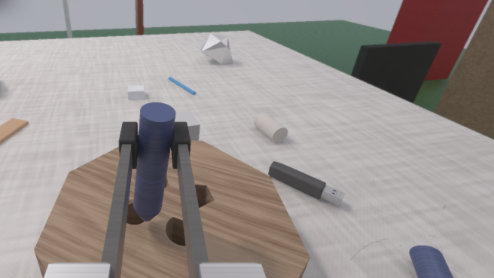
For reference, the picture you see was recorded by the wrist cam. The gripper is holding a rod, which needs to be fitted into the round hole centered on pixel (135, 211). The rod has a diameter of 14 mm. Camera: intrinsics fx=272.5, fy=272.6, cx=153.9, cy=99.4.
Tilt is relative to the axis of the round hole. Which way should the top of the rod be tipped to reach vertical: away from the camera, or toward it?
away

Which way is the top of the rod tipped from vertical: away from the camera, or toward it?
toward

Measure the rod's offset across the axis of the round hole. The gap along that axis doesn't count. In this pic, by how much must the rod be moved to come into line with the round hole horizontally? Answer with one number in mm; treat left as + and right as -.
+5.8 mm

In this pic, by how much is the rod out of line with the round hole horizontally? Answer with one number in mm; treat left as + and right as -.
-5.8 mm

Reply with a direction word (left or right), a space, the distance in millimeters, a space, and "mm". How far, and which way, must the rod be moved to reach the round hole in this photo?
left 5.8 mm

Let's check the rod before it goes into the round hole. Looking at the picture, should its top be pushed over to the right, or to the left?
Left

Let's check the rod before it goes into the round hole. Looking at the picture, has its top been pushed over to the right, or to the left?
Right

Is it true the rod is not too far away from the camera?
Yes

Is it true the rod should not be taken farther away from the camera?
No

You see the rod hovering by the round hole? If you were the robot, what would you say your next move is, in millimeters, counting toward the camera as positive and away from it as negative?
-8.2 mm
